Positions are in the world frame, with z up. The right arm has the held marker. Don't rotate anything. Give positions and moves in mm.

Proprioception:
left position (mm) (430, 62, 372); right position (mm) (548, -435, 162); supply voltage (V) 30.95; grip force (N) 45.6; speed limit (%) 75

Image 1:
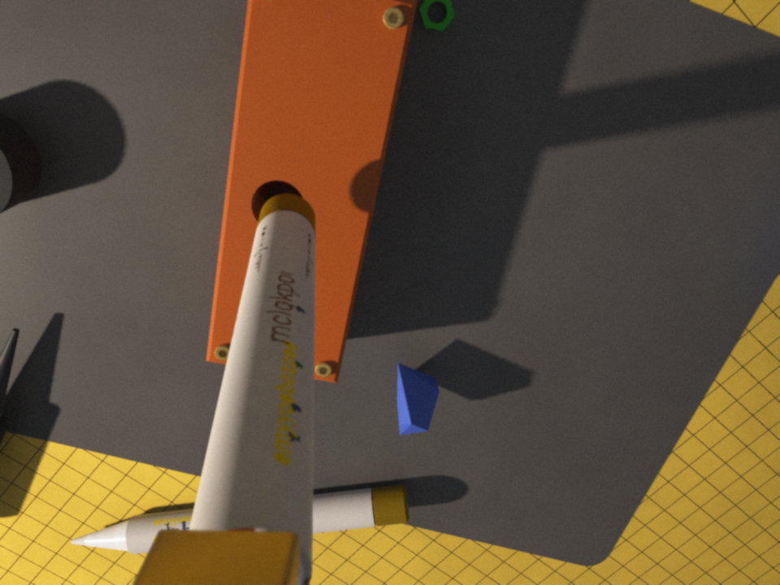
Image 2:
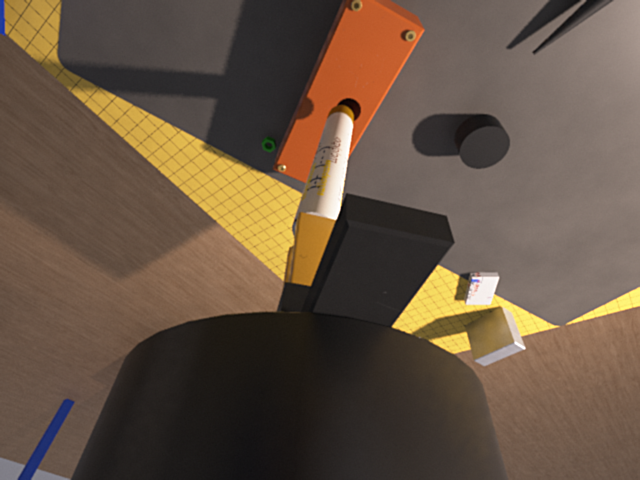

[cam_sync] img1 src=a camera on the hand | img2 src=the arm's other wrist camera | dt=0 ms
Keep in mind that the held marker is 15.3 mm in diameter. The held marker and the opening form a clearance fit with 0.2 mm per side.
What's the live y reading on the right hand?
-435
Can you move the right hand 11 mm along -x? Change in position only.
(-11, 0, 0)
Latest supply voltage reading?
30.95 V
